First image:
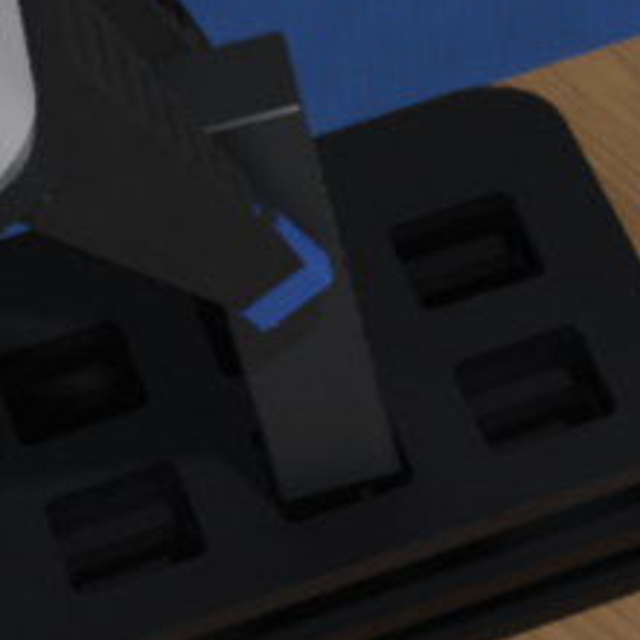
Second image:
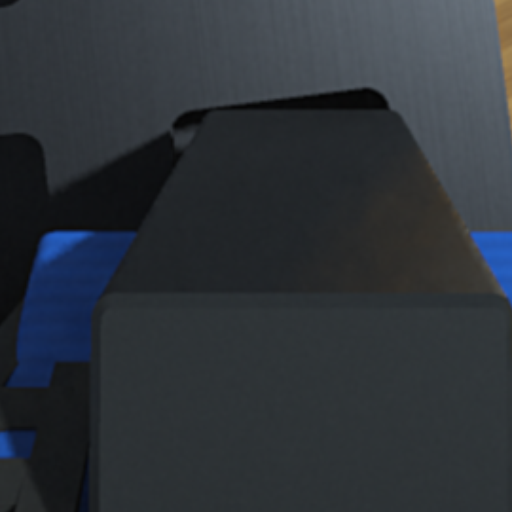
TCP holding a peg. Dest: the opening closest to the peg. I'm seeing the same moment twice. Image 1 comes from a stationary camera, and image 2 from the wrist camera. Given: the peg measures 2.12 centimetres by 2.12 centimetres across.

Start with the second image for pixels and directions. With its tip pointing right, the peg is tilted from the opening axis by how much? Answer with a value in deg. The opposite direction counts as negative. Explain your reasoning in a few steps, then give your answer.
Tip at [303, 210]
50 mm back along its center line: [303, 341]
If it were straight, that would be at [359, 322]
The difference has a component of 55.4 px left
At about 14.05 px/mm, that's 55.4 / 14.05 = 3.9 mm
Its tail end leans asin(3.9 / 50) = 4° that way, so its tip points right
=> 4
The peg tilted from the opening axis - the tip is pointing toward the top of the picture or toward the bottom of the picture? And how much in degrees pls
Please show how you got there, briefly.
Tip at [303, 210]
50 mm back along its center line: [303, 341]
If it were straight, that would be at [359, 322]
The difference has a component of 18.7 px toward the bottom of the picture
At about 14.5 px/mm, that's 18.7 / 14.5 = 1.3 mm
Its tail end leans asin(1.3 / 50) = 1° that way, so its tip points toward the top of the picture
=> Up, 1 deg
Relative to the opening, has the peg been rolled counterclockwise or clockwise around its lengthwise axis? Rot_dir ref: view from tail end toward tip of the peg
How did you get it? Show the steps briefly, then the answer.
Across its tip, its midline runs from [208, 210] to [398, 210]
Matched to the opening, that would run from [209, 222] to [397, 199]
So it's rolled about 7° clockwise
=> Clockwise
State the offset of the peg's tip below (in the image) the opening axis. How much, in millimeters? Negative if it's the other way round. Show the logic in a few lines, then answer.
Tip at [303, 210], opening at [291, 210]
Gap along the axis ≈ 3.4 mm
Pushed straight in, it lands at [300, 205]
Its miss has a component of 4.9 px toward the top of the picture
Scale that way ≈ 9.43 px/mm
Offset = 4.9 / 9.43 = 0.5 mm
=> -0.5
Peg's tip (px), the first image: [332, 447]
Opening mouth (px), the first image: [331, 456]
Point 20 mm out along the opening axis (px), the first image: [312, 379]
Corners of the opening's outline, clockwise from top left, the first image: [246, 432], [376, 388], [418, 481], [285, 527]
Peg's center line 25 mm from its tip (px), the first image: [302, 342]
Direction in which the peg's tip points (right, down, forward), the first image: [0.12, 0.68, 0.72]
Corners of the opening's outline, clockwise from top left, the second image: [166, 113], [387, 84], [415, 308], [192, 340]
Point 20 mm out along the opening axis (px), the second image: [306, 244]
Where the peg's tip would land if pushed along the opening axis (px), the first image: [335, 460]
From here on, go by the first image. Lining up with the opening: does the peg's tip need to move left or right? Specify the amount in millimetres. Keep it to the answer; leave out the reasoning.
Left, 0.5 mm
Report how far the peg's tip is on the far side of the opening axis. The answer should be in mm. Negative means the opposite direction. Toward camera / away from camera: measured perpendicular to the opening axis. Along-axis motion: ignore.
-1.1
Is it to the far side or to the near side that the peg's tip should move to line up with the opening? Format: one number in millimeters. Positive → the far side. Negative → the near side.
1.1
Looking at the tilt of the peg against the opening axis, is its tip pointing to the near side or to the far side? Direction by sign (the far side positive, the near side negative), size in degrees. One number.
-5
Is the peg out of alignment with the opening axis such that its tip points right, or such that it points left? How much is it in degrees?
Right, 1 deg
